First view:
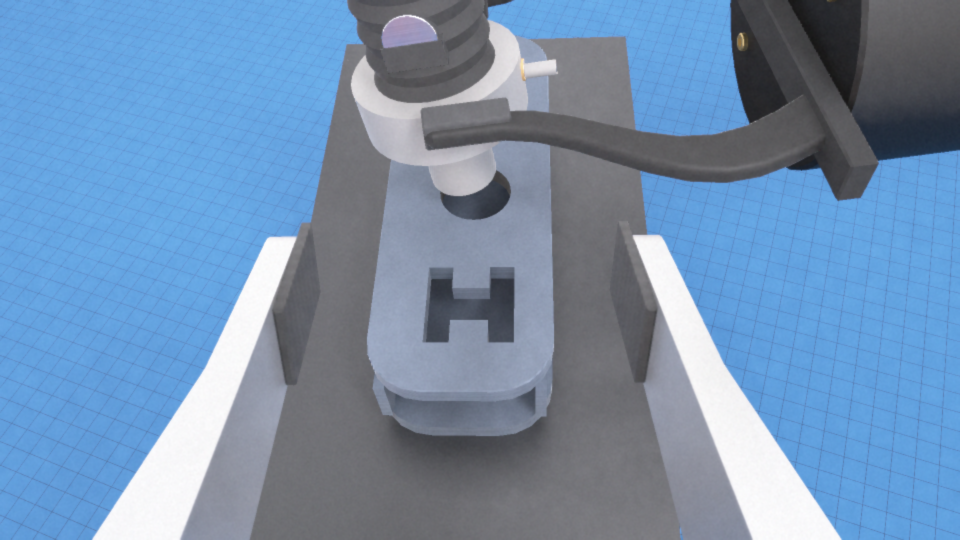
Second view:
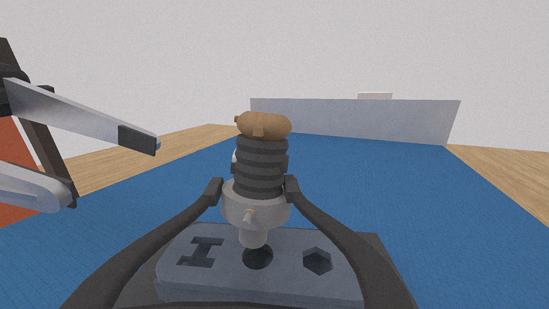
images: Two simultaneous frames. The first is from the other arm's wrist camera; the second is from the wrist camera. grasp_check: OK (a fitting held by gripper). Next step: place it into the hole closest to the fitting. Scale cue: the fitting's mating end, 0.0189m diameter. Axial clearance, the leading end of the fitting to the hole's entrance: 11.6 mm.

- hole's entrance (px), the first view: [475, 192]
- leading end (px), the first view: [464, 174]
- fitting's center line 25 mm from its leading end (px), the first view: [445, 104]
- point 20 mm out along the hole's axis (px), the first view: [470, 145]
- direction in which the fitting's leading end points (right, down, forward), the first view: [0.20, 0.65, 0.73]
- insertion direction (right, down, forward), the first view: [0.07, 0.57, 0.82]
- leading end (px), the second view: [252, 239]
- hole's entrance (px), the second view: [257, 255]
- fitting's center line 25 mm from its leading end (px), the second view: [256, 205]
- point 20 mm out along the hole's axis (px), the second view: [256, 232]
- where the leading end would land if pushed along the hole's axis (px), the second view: [253, 251]
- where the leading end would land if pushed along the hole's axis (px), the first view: [467, 200]

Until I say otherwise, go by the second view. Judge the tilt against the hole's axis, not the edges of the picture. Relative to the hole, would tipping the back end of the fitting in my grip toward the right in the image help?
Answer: No

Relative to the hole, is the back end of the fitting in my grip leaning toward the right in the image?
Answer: Yes

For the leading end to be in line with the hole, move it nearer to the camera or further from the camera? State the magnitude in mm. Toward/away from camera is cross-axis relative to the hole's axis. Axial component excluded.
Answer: 3.0 mm nearer

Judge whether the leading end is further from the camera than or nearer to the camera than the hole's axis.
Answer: further

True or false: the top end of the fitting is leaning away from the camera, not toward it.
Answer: True

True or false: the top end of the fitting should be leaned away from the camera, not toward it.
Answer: False
